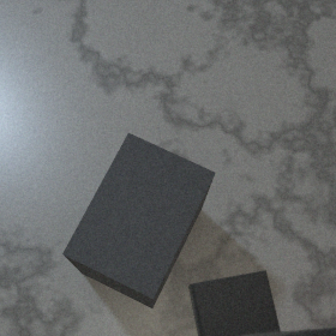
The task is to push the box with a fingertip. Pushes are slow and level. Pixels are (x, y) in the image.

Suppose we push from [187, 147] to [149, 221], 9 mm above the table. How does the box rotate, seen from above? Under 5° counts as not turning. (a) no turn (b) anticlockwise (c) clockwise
a
